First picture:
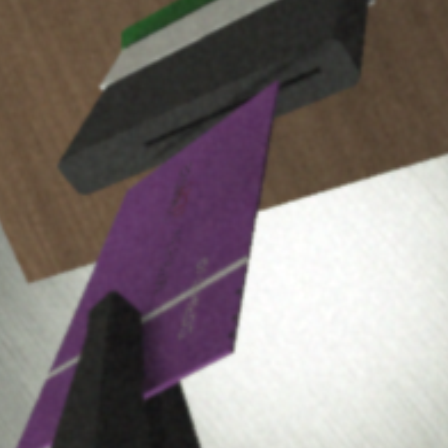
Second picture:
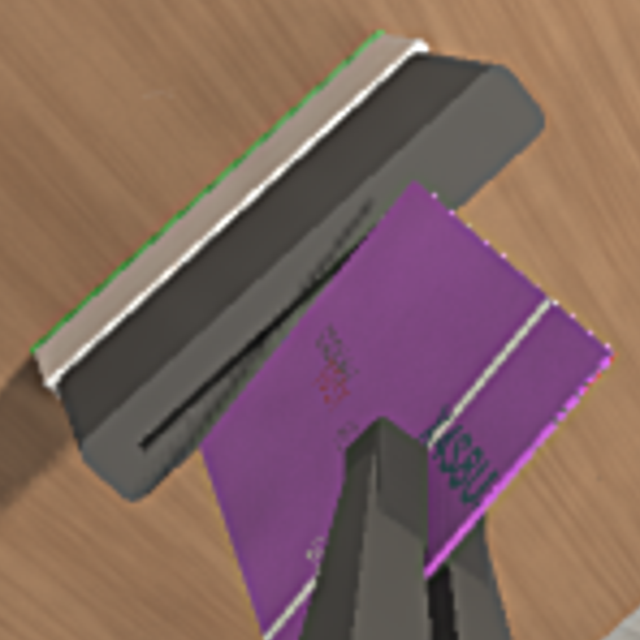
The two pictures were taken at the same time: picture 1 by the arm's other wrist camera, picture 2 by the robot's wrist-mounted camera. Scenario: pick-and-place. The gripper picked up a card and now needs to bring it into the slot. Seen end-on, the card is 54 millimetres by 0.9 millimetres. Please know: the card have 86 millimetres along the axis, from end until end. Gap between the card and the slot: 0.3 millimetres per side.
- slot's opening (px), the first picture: (226, 110)
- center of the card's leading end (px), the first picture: (198, 139)
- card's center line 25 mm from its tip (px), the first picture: (180, 196)
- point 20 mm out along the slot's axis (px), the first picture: (209, 156)
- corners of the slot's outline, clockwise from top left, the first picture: (146, 142), (315, 69), (318, 74), (149, 146)
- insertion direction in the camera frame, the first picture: [0.30, -0.56, 0.77]
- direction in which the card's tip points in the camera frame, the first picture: [0.24, -0.50, 0.83]
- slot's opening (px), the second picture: (264, 335)
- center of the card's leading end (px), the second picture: (306, 315)
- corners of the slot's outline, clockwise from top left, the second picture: (141, 442), (381, 221), (387, 228), (147, 448)
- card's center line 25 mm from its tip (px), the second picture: (338, 366)
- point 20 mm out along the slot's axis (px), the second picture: (291, 363)
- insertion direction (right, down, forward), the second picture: [-0.29, -0.30, 0.91]
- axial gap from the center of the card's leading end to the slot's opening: 8.7 mm
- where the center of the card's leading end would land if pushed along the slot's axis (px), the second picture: (294, 305)
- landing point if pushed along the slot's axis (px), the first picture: (205, 121)
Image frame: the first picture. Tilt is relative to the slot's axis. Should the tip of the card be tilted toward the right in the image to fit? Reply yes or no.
yes
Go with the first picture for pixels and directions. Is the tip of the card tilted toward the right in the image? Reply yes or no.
no
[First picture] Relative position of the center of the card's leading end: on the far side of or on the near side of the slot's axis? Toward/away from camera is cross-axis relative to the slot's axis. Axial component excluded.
far side
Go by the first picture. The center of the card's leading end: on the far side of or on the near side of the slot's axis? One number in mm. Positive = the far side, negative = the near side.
5.5
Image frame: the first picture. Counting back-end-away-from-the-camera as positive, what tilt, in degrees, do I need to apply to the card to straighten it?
5 degrees
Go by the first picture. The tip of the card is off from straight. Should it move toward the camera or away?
toward
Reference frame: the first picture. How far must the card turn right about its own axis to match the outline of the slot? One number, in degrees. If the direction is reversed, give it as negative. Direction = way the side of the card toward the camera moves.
11
